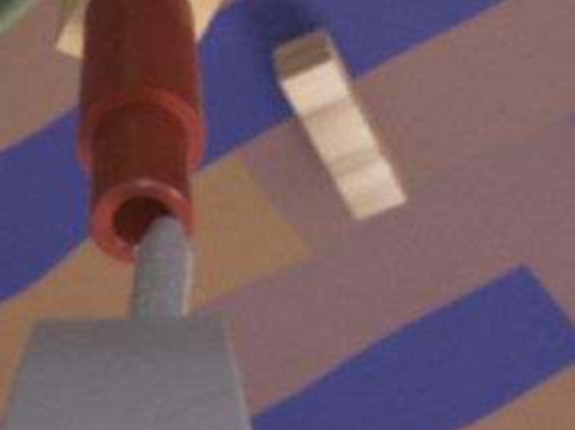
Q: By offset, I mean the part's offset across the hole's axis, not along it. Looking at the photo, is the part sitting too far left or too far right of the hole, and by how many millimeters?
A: Too far right, 2.9 mm
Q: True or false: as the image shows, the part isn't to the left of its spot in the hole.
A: True
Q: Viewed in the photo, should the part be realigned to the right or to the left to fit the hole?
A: Left
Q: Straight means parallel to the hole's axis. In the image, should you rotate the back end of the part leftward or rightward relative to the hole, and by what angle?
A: Rightward, 7°
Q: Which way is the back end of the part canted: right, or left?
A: It's canted left.
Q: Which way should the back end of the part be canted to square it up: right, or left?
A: It should be canted right.
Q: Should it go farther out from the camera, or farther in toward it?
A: Farther out from the camera, 1.0 mm.
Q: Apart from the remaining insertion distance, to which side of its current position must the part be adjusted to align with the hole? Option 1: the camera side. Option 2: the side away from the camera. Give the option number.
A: 2
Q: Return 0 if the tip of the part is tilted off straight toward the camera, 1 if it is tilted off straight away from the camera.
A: 0
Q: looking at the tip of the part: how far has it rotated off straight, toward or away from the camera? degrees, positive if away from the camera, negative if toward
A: -9°
